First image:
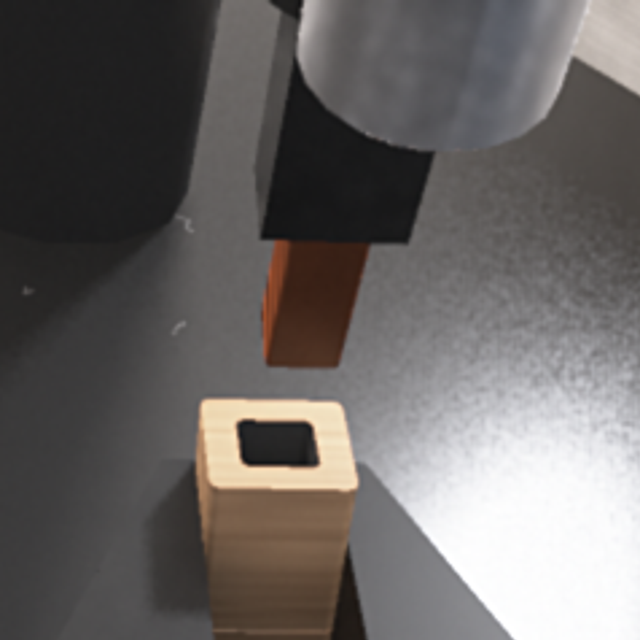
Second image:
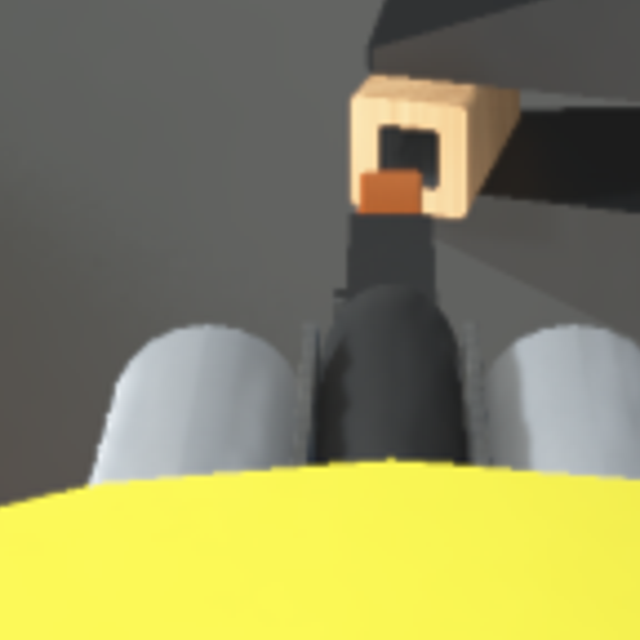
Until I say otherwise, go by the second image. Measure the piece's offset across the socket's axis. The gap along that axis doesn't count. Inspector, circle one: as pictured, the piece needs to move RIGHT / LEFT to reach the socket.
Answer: Left

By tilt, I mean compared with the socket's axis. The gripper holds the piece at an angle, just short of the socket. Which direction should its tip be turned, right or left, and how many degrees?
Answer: Right, 16 degrees

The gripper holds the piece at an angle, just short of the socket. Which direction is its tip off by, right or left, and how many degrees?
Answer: Left, 16 degrees

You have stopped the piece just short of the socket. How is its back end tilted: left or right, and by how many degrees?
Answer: Right, 16°
